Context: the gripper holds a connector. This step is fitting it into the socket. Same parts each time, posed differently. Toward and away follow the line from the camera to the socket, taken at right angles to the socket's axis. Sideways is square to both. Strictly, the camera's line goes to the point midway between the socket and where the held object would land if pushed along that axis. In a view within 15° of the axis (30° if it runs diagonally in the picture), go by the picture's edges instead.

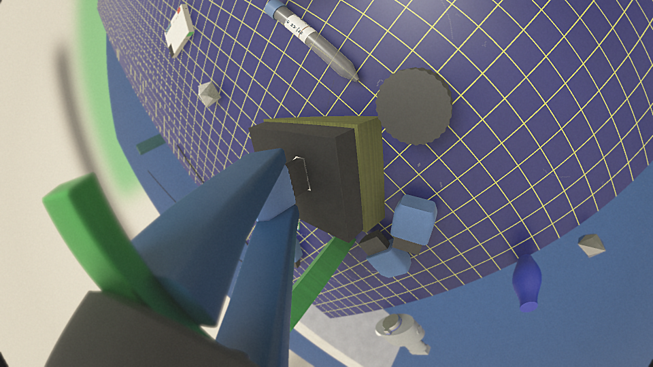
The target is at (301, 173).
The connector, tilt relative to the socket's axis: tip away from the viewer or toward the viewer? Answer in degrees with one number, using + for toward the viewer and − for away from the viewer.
0.0

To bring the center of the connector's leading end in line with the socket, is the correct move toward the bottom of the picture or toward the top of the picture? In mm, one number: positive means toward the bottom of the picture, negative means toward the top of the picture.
0.0

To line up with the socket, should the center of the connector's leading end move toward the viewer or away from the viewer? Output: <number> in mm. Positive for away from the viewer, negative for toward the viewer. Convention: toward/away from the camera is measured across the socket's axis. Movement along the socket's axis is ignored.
0.0
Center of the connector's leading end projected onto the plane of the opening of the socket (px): (301, 173)

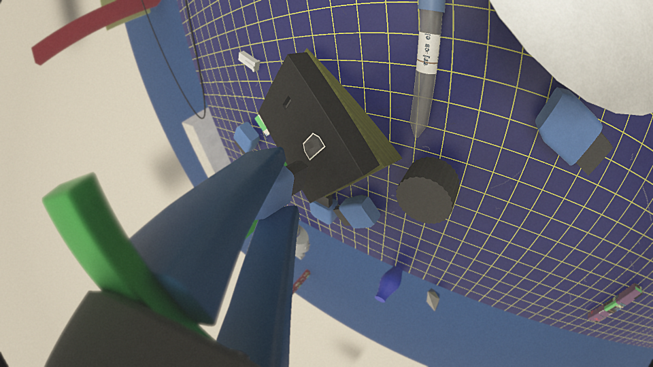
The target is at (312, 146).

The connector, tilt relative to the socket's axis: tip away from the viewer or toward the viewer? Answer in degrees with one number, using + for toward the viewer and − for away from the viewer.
-2.5

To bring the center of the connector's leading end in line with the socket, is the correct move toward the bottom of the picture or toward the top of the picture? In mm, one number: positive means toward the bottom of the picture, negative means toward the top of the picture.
-12.5

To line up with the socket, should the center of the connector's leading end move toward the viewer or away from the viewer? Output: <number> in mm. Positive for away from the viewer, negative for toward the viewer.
-2.6
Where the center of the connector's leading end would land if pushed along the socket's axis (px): (318, 164)

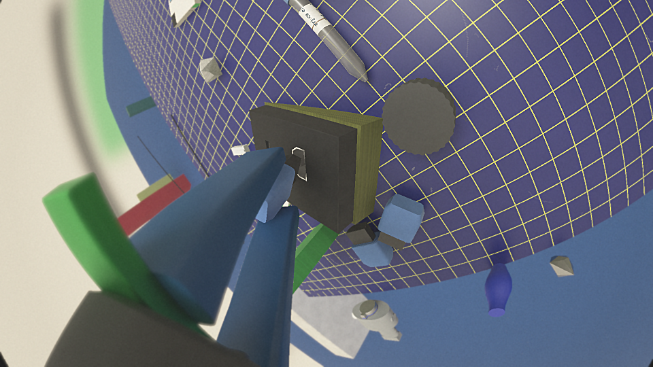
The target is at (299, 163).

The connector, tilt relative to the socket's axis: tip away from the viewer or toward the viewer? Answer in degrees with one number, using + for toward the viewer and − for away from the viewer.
-13.3

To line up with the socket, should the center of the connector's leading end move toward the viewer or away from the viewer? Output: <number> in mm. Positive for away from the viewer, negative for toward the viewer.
-2.2
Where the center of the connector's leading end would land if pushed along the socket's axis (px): (297, 163)

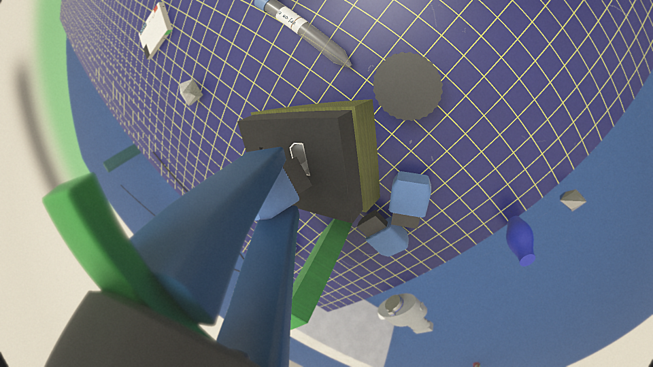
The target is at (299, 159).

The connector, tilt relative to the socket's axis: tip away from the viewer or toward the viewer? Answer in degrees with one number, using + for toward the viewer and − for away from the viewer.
7.3

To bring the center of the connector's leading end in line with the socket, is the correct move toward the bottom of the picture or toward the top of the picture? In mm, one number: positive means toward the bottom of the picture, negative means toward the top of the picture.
-7.7
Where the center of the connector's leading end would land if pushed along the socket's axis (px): (304, 169)

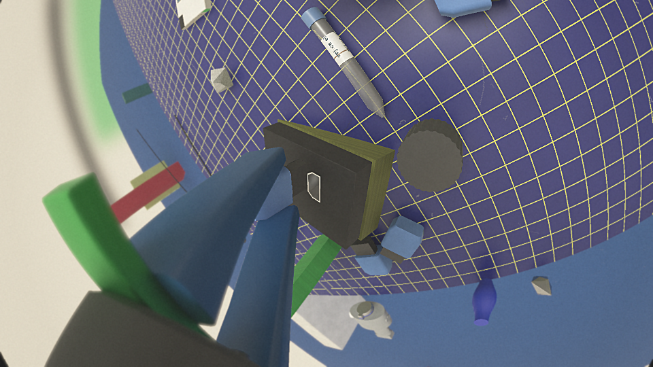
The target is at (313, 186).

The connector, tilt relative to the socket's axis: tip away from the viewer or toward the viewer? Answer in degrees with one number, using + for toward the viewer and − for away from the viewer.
3.6

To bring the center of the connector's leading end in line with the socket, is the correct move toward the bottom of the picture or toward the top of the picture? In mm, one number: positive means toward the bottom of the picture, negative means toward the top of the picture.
11.9

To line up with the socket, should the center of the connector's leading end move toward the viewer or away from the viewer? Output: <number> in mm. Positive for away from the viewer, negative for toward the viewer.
11.0
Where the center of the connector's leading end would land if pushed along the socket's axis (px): (312, 166)

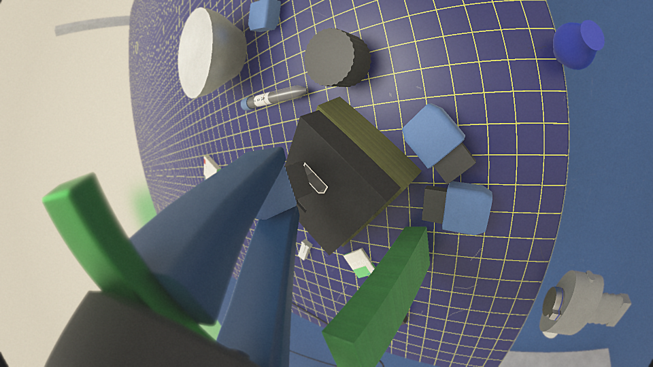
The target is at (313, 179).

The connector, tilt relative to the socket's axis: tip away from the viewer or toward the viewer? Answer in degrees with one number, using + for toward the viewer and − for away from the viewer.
3.3

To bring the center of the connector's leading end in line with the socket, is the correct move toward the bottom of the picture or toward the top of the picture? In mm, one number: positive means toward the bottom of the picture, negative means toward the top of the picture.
4.7

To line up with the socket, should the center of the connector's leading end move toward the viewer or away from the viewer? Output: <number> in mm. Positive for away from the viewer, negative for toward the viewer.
2.6
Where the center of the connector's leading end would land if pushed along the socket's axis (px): (311, 172)

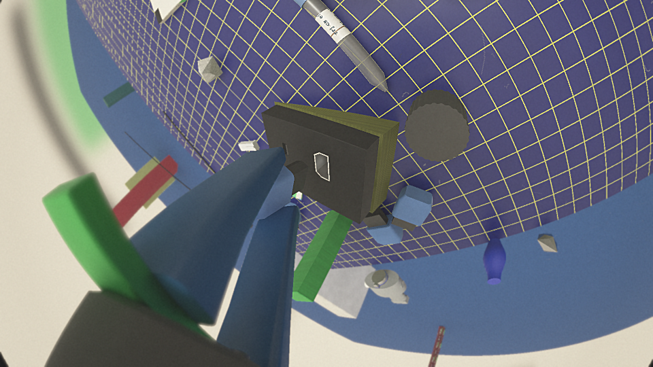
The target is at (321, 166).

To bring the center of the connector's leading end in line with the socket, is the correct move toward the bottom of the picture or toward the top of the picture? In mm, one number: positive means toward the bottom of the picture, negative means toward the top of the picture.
5.6

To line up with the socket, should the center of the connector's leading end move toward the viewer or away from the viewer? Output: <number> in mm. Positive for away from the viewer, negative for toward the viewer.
3.2
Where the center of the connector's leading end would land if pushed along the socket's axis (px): (318, 158)

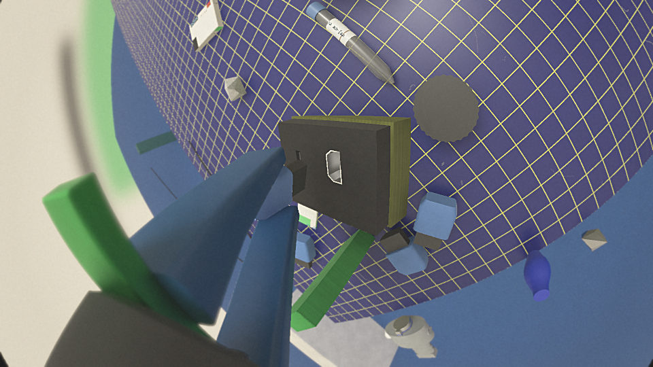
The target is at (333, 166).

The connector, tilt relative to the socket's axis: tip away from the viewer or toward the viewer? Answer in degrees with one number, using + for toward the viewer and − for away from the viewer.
2.4

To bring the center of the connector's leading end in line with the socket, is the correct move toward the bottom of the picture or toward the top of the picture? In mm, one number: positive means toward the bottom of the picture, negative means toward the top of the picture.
5.2

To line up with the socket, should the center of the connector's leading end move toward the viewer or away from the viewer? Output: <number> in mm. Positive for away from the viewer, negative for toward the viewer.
-8.9
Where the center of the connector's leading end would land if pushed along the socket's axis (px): (322, 163)
